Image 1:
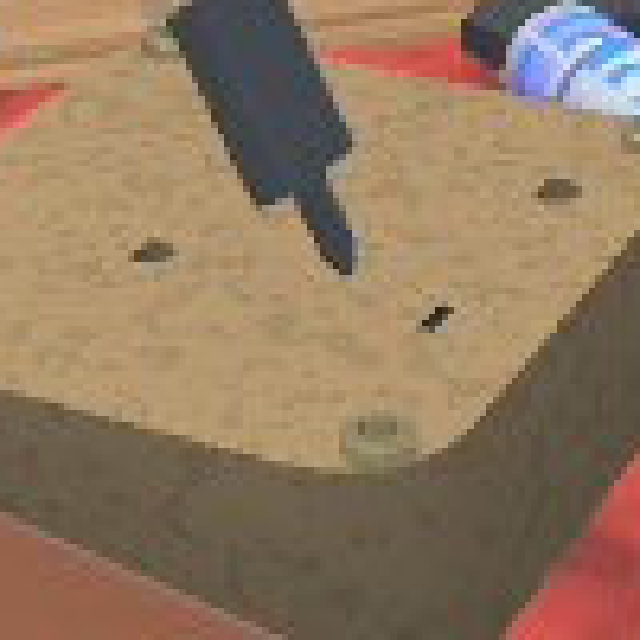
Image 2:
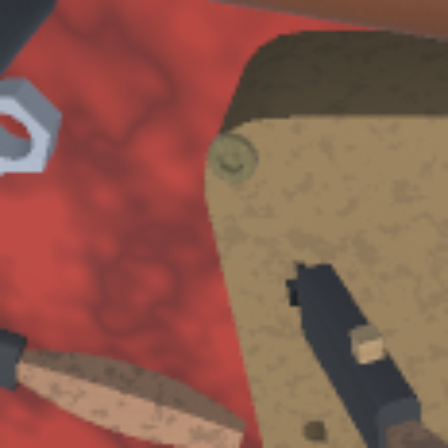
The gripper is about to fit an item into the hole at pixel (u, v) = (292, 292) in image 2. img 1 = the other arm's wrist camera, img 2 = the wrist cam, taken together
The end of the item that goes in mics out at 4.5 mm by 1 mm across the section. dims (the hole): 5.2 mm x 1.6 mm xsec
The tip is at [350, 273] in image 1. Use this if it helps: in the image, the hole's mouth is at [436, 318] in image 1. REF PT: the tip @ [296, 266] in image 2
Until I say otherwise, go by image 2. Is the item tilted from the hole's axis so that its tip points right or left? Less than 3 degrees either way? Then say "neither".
Left
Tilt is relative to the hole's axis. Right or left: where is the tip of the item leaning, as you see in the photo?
left
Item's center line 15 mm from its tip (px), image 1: [279, 122]
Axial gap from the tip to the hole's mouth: 0.9 cm
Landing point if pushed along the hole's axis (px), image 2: [305, 232]
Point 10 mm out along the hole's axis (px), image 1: [437, 220]
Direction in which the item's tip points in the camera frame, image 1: [0.42, 0.90, 0.08]
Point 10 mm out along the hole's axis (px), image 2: [282, 332]
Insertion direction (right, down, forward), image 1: [0.01, 0.94, 0.33]
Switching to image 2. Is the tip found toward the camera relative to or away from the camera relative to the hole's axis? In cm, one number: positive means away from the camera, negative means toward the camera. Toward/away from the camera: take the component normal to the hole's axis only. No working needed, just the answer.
-1.2
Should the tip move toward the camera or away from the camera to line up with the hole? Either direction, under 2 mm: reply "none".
Away
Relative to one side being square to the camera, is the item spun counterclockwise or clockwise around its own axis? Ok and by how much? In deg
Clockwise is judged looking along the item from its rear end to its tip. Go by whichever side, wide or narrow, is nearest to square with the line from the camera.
Unclear from this view: probably between 39 degrees clockwise and 1 degree counterclockwise. I'd look again from closer, or from another side.
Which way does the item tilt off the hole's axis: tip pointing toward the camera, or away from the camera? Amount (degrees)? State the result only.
10 degrees away
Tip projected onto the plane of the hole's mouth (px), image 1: [349, 362]
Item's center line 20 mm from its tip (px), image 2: [344, 344]
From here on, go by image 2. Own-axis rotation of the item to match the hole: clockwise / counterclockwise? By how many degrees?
Can't tell exactly from this view: probably between 13 degrees clockwise and 26 degrees counterclockwise. I'd look again from closer, or from another side.
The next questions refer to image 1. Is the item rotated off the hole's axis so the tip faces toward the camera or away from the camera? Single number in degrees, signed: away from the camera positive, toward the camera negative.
-12
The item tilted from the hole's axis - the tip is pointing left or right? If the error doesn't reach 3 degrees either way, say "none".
Right
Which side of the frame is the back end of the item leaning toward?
Left
